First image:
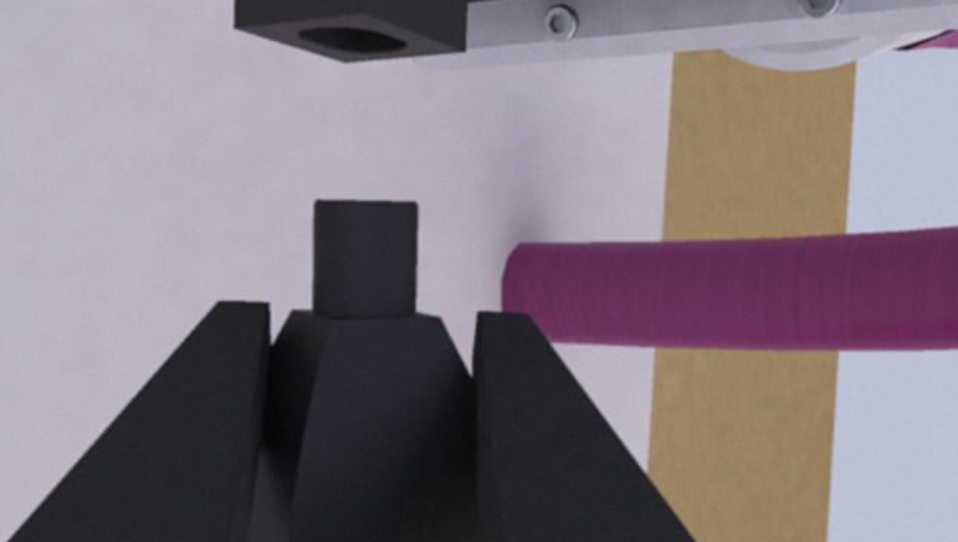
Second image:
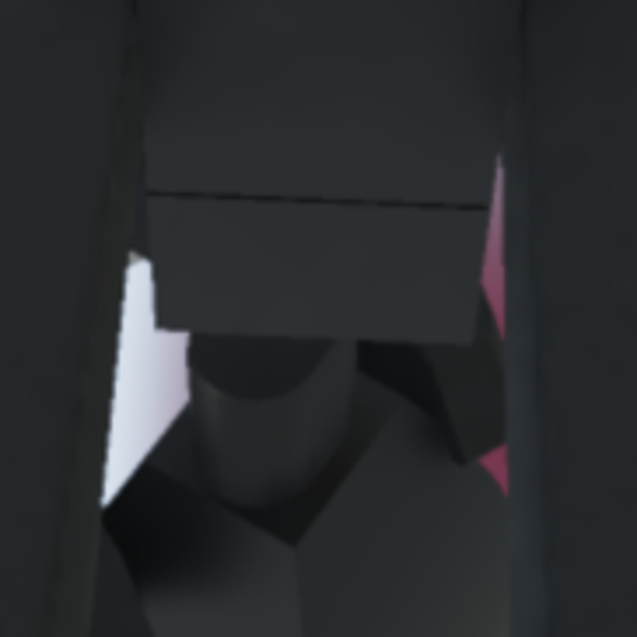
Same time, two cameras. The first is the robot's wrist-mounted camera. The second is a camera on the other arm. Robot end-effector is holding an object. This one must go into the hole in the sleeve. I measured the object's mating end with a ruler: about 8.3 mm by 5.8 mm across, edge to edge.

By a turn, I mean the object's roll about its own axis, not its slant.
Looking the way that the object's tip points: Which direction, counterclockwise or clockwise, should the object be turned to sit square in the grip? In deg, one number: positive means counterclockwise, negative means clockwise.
25

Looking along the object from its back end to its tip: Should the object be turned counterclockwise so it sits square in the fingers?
Yes

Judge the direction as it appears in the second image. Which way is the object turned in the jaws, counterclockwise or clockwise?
Counterclockwise
